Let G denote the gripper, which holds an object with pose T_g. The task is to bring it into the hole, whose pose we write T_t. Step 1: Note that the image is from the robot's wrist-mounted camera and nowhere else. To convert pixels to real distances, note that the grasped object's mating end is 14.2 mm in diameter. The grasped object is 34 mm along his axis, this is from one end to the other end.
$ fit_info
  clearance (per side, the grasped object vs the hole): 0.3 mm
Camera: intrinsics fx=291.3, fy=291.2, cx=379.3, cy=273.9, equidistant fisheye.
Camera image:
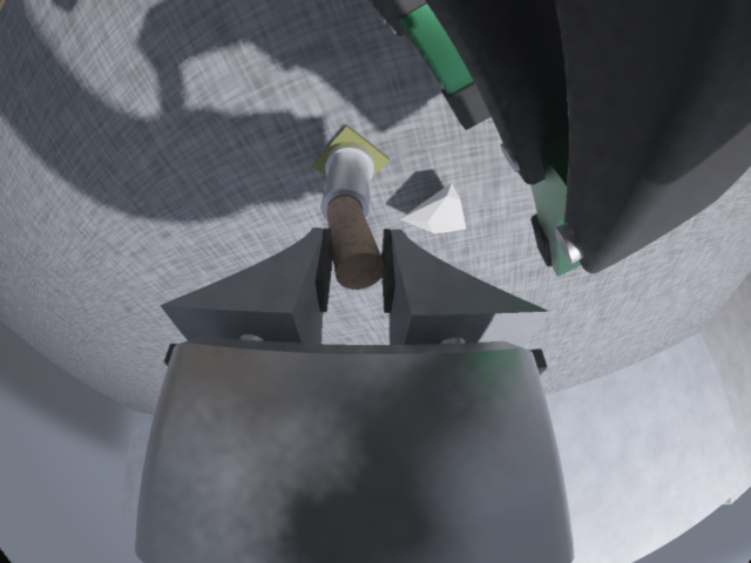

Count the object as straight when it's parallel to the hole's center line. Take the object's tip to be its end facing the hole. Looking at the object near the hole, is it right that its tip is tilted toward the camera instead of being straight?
No
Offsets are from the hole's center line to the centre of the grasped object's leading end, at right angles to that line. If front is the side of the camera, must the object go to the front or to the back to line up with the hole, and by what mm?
To the back, 4.0 mm.
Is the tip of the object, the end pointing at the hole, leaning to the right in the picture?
No
